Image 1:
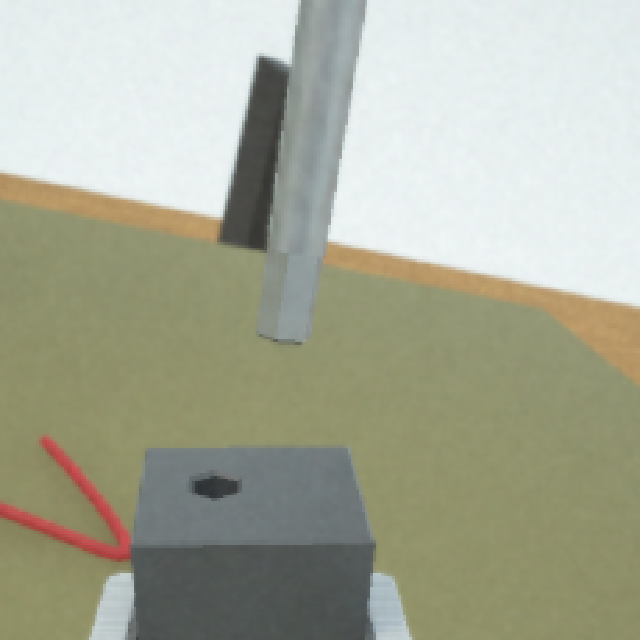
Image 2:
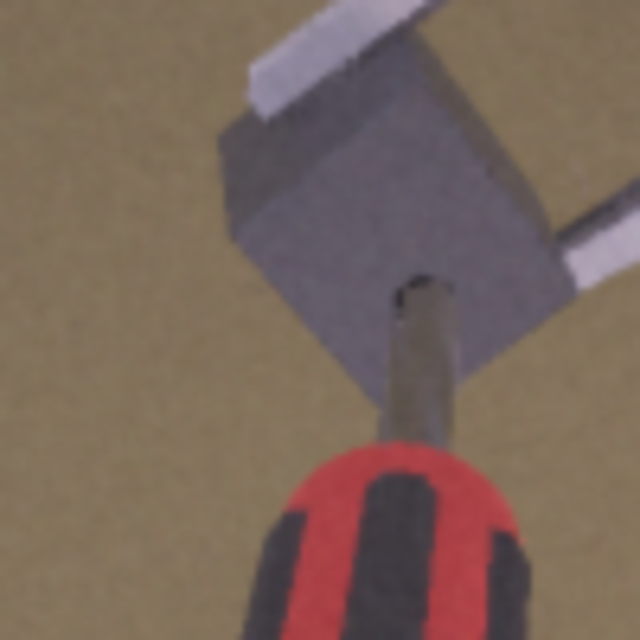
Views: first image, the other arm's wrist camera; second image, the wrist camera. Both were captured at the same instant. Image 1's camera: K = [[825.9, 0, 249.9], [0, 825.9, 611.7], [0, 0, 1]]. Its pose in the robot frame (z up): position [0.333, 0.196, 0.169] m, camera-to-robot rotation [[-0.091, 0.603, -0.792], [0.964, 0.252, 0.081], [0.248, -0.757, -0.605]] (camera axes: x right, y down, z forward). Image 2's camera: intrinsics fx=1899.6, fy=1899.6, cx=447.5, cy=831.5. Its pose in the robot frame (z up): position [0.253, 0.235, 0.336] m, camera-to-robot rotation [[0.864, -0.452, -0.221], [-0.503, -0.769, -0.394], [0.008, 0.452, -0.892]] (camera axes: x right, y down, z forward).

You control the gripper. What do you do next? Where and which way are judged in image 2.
Swing the held screwdriver's rear end 9° right and 5° farther from the camera, pivoting on its tip. Turn it 19° counterclockwise, as seen from its rear end. Move the held screwdriver 9.7 mm farther from the camera. Then slide it straight in.

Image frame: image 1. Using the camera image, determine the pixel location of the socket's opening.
[215, 484]

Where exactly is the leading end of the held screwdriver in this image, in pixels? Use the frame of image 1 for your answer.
[282, 338]

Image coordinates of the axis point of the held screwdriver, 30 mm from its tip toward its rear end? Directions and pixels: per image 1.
[326, 45]

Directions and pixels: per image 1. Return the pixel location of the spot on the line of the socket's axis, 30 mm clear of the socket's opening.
[209, 262]

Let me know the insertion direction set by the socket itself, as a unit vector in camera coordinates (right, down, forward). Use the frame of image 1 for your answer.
[0.00, 0.80, 0.61]

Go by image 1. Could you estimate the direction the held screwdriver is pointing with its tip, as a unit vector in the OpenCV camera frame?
[-0.13, 0.85, 0.50]

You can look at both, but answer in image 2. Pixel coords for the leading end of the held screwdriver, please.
[430, 310]

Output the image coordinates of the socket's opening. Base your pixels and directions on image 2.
[424, 307]

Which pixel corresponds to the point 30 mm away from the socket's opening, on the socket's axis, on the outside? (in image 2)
[459, 426]

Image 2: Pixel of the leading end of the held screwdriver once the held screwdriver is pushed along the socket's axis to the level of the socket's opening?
[405, 229]

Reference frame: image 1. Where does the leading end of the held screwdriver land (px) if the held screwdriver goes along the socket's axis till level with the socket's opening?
[278, 496]
